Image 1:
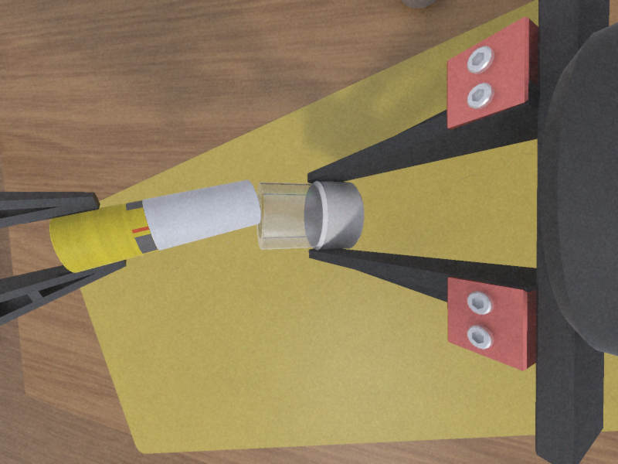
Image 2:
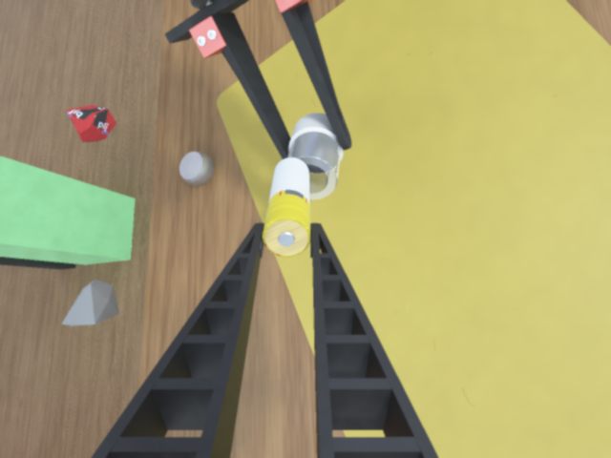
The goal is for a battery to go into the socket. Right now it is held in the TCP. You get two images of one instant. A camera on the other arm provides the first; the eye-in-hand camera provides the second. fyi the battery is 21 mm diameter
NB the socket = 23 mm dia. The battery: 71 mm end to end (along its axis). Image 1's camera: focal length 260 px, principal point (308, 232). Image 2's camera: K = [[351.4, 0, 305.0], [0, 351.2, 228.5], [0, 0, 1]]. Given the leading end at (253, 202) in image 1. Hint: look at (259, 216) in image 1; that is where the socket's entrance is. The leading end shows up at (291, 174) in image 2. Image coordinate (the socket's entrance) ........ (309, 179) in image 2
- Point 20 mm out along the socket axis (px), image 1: (218, 216)
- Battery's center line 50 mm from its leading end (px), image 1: (130, 230)
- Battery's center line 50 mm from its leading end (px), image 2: (288, 215)
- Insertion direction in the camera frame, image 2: [0.14, -0.72, 0.68]
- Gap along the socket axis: 0.40 cm
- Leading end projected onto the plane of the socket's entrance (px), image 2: (292, 170)
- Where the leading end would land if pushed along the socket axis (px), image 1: (261, 202)

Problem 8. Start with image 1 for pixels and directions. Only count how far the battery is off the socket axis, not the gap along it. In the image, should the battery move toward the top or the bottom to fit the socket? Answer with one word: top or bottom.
bottom

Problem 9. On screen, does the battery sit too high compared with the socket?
Yes

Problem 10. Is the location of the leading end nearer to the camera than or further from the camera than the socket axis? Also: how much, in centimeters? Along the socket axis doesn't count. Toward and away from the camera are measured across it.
Nearer, 1.01 cm

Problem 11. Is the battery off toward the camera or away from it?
toward

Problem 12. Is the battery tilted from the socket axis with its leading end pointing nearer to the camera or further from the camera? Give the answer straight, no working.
Further

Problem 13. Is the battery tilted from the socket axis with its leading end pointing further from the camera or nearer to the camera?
Further
